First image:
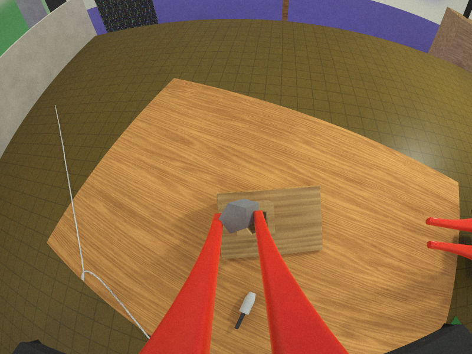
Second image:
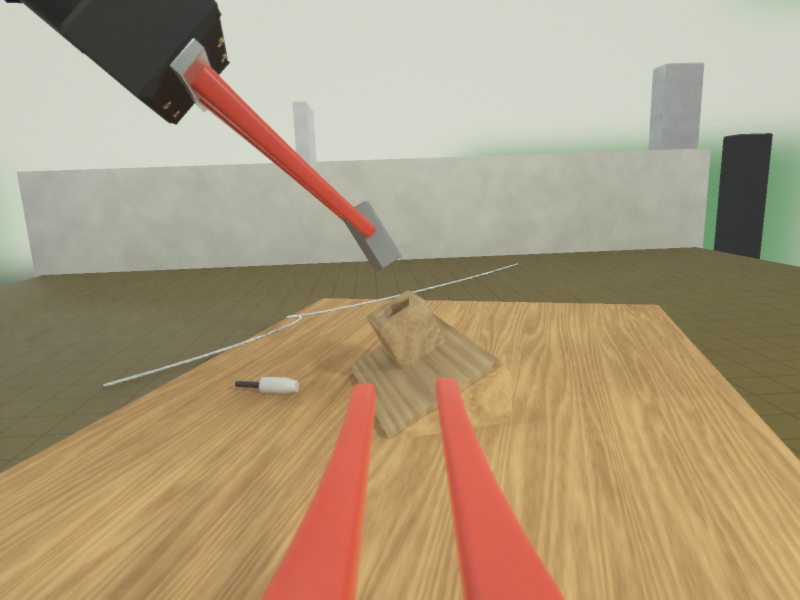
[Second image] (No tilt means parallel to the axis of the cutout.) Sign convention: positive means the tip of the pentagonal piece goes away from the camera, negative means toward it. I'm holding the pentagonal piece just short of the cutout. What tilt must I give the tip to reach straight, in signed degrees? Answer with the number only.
15
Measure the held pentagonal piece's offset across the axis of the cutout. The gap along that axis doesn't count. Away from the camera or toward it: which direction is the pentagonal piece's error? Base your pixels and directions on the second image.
Away from the camera.
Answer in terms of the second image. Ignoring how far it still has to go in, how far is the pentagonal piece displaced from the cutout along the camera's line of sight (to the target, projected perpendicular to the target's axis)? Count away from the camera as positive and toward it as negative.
+7.4 mm
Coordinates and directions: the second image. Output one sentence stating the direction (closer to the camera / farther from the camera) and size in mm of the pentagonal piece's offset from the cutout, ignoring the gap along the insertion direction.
The pentagonal piece is 7.4 mm farther from the camera.
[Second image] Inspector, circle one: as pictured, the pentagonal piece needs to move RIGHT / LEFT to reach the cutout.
Left
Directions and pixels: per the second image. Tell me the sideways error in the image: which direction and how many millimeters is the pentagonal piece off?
Right, 11.4 mm
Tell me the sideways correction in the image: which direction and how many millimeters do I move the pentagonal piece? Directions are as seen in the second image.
Left, 11.4 mm
